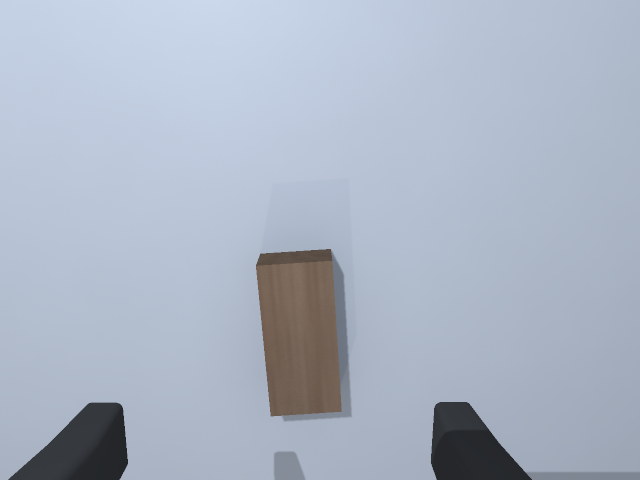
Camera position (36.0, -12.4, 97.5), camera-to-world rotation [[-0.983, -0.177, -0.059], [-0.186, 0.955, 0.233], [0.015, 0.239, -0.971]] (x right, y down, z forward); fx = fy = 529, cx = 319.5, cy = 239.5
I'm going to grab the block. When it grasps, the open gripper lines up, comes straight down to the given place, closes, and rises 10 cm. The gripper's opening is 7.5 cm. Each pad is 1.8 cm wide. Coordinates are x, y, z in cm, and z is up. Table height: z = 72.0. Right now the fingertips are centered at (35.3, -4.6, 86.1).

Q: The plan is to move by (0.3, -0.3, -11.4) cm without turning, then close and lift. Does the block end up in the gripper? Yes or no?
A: No

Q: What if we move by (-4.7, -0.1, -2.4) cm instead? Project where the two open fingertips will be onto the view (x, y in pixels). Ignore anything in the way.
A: (315, 409) and (569, 408)
